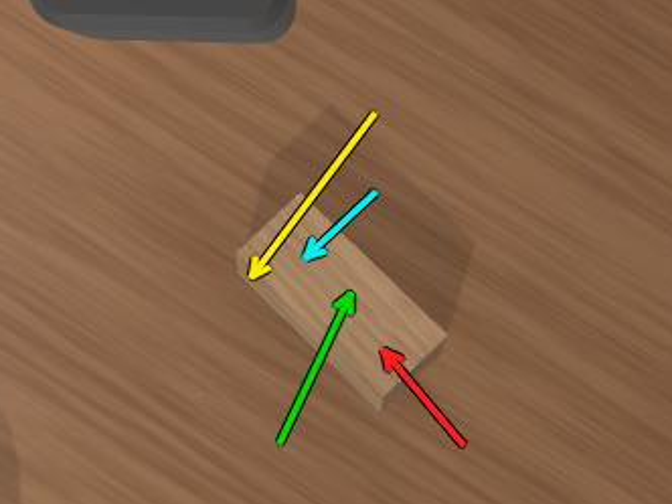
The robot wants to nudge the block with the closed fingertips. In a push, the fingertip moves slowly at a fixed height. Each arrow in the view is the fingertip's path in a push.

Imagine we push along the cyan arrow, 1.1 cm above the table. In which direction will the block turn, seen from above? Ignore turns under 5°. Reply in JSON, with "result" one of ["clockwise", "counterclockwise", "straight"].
{"result": "counterclockwise"}
